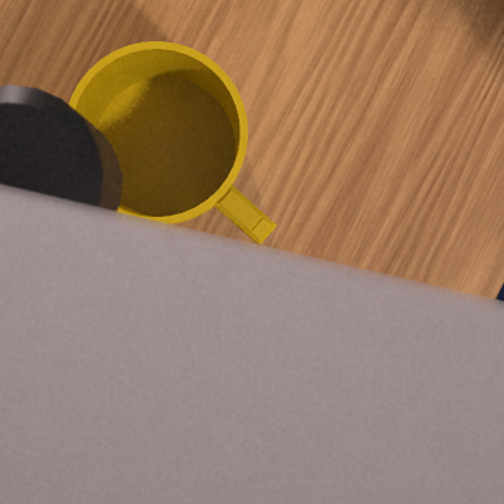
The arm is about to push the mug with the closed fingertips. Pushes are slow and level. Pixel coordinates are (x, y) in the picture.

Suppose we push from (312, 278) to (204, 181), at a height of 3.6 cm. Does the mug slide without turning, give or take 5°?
Yes.
